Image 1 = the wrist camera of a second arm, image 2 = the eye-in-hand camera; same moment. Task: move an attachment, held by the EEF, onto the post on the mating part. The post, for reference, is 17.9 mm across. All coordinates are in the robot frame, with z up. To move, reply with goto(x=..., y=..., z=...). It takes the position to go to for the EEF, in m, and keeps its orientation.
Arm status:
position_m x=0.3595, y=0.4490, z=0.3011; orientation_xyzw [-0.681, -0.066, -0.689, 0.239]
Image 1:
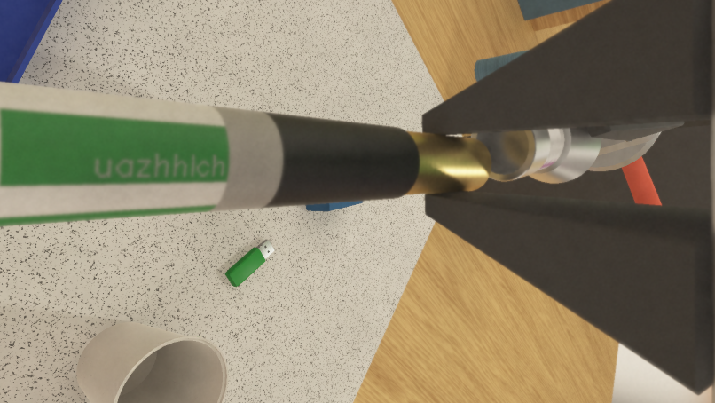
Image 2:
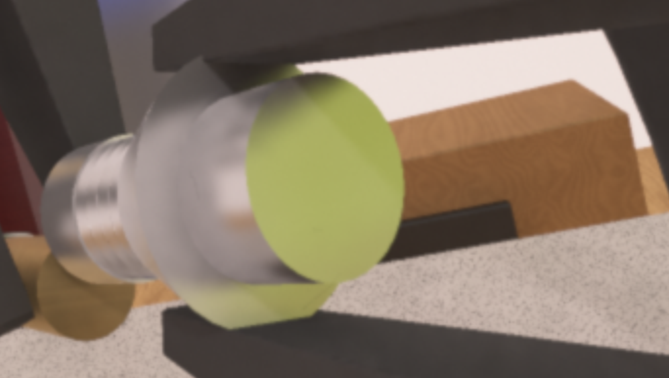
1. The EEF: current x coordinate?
0.3595 m
